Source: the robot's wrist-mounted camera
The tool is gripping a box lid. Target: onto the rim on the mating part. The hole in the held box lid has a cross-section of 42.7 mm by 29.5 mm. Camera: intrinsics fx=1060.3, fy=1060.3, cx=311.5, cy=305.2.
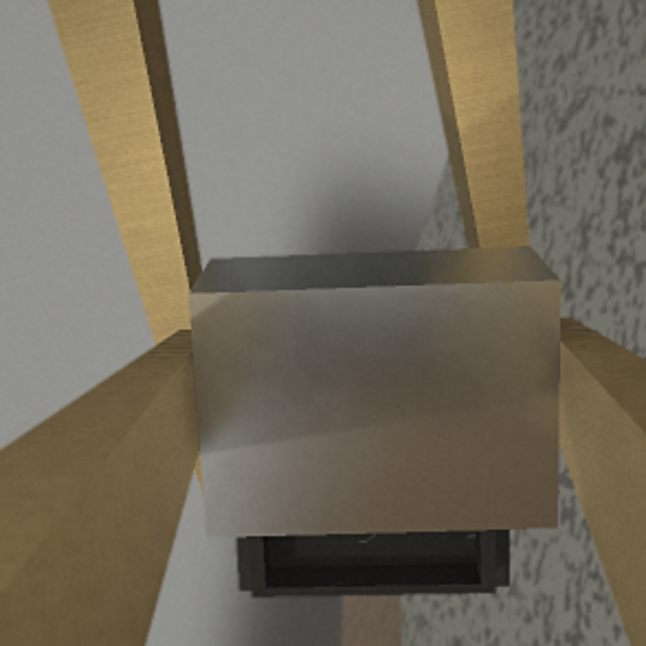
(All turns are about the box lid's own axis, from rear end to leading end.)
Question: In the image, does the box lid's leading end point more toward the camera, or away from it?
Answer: away
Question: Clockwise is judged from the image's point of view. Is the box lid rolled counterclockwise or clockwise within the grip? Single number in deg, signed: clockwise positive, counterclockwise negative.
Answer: 0
